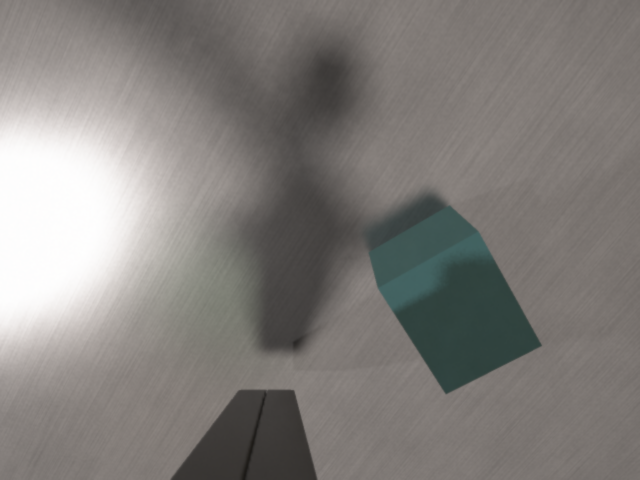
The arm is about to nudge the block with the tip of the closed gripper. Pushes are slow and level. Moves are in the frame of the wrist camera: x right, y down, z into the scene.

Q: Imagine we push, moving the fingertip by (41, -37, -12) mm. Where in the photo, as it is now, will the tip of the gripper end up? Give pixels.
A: (445, 251)

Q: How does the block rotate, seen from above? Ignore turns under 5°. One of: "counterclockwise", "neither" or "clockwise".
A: clockwise
